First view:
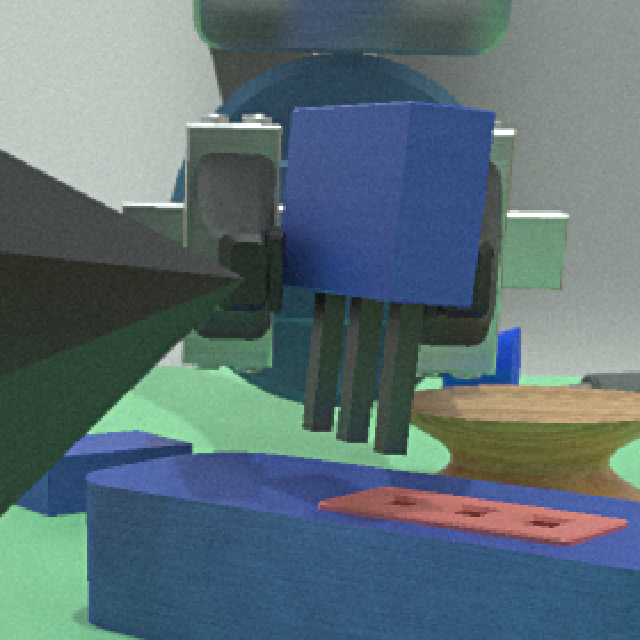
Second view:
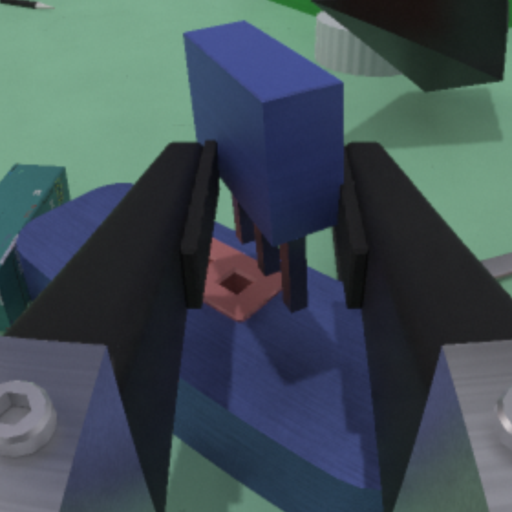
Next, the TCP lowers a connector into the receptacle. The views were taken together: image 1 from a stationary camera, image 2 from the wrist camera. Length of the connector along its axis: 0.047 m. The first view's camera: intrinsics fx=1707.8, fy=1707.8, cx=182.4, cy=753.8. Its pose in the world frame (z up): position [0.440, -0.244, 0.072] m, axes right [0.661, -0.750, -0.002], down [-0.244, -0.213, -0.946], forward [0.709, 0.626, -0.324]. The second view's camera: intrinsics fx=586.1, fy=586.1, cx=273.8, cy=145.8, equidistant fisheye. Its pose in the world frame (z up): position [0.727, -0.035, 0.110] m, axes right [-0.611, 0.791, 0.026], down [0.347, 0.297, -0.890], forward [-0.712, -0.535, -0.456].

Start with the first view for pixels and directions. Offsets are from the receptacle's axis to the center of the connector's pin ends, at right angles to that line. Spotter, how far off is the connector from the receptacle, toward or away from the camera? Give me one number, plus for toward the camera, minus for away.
-11.5 mm

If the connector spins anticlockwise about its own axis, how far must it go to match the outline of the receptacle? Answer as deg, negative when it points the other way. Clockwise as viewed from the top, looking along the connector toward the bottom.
27

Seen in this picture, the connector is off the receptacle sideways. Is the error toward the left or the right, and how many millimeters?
Toward the left, 17.5 mm

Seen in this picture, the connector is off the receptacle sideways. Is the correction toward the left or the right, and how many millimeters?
Toward the right, 17.5 mm

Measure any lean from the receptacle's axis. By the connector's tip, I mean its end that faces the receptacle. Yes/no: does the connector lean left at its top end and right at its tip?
no

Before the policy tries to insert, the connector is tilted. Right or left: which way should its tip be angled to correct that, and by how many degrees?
Right, 5 degrees

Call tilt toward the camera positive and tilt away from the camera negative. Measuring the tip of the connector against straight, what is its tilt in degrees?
+2°

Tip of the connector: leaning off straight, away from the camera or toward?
Toward

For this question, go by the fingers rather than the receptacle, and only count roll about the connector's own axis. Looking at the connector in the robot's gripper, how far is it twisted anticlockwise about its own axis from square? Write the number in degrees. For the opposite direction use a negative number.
25
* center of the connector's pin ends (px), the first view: (351, 441)
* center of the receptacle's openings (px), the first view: (468, 510)
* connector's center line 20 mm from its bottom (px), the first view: (366, 304)
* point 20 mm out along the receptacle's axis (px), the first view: (476, 369)
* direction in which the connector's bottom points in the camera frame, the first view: [-0.08, 0.95, 0.29]
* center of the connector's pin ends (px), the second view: (269, 269)
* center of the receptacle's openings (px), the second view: (197, 259)
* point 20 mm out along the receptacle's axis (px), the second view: (193, 185)
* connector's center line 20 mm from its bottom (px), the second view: (262, 188)
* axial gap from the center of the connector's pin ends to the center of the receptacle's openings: 7.9 mm
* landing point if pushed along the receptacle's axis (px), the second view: (268, 297)
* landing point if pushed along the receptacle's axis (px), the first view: (350, 493)

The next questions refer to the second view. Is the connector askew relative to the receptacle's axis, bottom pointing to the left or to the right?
right

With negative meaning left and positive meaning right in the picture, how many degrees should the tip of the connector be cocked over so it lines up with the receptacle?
-5°
